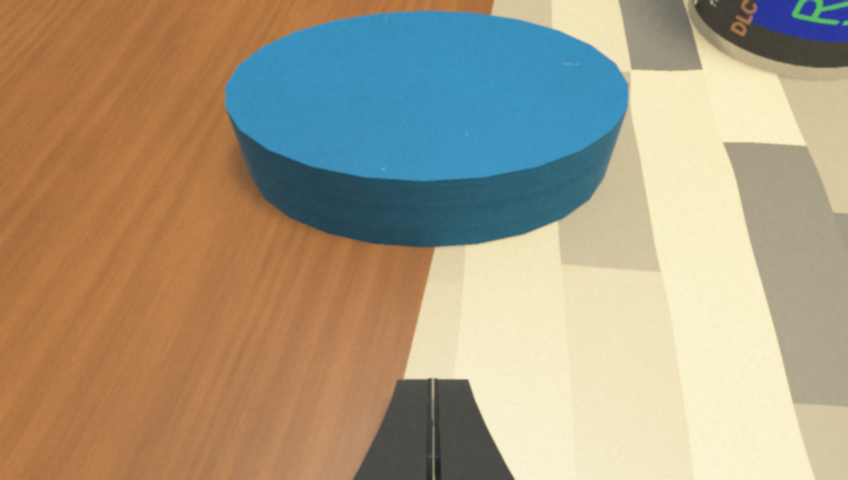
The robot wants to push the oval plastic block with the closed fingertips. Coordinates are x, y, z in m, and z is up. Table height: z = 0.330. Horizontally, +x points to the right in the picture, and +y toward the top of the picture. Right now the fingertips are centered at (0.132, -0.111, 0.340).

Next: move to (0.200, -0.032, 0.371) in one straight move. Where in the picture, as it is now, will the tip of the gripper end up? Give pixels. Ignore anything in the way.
(689, 59)

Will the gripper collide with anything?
No.
